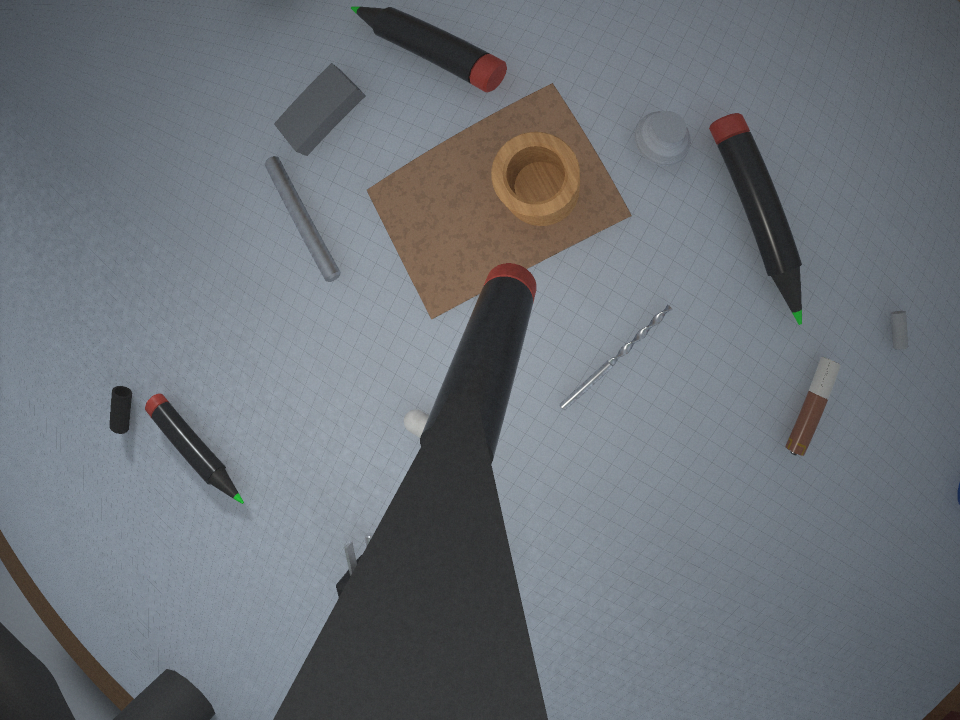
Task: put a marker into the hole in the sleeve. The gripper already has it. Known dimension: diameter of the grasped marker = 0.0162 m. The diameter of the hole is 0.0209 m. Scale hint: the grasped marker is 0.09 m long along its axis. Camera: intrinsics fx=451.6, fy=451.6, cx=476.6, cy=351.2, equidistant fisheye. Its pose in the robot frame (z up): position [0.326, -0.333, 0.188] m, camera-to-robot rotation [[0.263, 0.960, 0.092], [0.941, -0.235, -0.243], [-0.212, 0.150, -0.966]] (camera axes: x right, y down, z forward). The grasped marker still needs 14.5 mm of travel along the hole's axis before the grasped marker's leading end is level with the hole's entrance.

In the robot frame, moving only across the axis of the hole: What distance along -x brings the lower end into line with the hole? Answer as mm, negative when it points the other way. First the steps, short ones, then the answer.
Move right ≈ 6.4 mm, along [0.27, 0.96, 0.00]
Move down in the image ≈ -39.6 mm, along [0.96, -0.27, 0.00]
x: 6.4 × 0.27 + -39.6 × 0.96 = -36.3 mm
Answer: 36.3

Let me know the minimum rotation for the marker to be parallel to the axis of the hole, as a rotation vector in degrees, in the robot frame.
[-12, -30, 0]

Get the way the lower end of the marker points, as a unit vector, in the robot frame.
[-0.49, 0.19, -0.85]

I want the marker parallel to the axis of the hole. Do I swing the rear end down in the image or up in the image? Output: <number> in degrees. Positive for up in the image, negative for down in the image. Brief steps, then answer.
Lower end at [511, 283]
30 mm back along its center line: [492, 342]
If it were straight, that would be at [495, 283]
The difference has a component of 60.1 px down in the image
At about 3.83 px/mm, that's 60.1 / 3.83 = 15.7 mm
Its rear end leans asin(15.7 / 30) = 32° that way, so its lower end points up in the image
Answer: 32

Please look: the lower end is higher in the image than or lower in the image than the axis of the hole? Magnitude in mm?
Lower, 39.6 mm

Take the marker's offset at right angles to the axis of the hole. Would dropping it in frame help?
No

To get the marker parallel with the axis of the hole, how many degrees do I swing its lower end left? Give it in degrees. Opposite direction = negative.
3

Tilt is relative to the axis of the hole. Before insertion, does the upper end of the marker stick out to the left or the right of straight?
left

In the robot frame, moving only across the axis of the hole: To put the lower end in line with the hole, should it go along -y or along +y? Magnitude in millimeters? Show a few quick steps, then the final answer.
Move right ≈ 6.4 mm, along [0.27, 0.96, 0.00]
Move down in the image ≈ -39.6 mm, along [0.96, -0.27, 0.00]
y: 6.4 × 0.96 + -39.6 × -0.27 = 16.8 mm
Answer: +y, 16.8 mm

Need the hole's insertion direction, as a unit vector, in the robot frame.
[0.00, 0.00, -1.00]
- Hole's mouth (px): [535, 172]
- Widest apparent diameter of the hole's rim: 59 px
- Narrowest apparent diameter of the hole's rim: 56 px
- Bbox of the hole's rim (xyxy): [506, 145, 564, 201]
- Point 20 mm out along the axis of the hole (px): [529, 157]
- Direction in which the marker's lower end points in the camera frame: [0.23, -0.64, 0.73]
